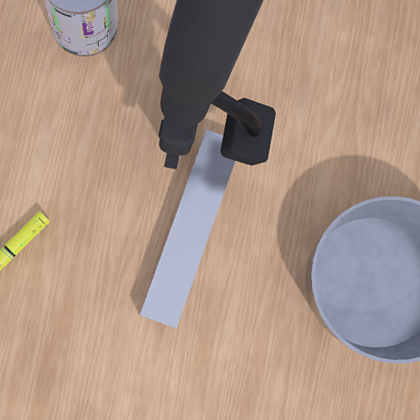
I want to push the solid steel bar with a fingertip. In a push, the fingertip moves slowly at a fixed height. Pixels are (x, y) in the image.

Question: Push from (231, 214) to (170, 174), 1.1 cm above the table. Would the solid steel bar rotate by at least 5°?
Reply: Yes
